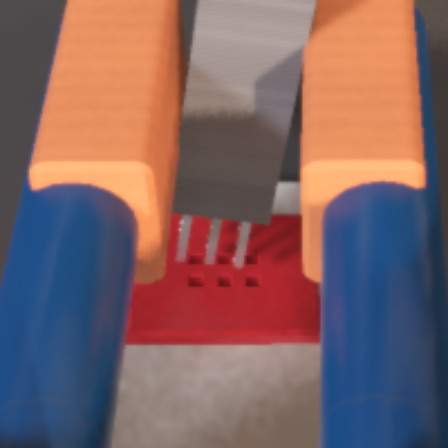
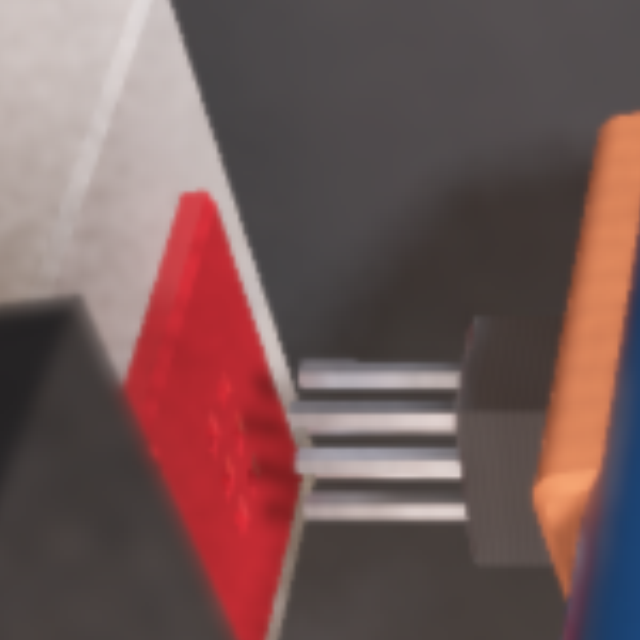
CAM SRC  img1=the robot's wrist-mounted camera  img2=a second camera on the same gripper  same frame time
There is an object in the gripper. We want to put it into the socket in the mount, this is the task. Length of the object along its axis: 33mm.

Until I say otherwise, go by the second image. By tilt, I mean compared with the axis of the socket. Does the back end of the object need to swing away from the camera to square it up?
No

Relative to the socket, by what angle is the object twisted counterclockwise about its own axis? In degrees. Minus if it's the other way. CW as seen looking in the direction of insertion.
-3.7

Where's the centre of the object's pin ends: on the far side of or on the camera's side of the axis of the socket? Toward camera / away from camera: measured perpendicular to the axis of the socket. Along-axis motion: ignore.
camera's side

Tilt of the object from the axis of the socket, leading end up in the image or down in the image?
up

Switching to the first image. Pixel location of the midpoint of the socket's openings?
x=224, y=269

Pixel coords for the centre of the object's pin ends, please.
x=210, y=250

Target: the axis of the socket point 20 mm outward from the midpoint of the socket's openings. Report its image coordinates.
x=233, y=107

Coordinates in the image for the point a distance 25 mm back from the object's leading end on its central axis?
x=248, y=34

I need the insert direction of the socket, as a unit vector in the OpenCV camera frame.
[-0.10, 0.78, 0.61]

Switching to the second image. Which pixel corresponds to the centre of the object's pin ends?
x=303, y=440

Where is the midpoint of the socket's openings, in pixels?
x=233, y=455

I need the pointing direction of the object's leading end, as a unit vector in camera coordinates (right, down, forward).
[-1.00, -0.01, -0.05]

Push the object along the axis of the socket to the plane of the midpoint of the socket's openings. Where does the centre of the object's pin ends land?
x=222, y=444

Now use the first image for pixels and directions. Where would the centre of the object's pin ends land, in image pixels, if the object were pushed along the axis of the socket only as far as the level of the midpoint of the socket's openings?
x=209, y=275

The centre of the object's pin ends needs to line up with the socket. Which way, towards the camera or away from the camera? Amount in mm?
away, 1 mm

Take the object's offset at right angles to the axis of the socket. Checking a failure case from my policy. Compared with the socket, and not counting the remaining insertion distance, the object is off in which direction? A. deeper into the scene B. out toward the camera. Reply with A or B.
B

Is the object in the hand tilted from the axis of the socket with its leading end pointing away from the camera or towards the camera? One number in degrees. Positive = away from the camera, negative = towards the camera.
-0.5

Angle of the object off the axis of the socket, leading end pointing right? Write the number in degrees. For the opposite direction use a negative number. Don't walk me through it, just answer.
-5.1
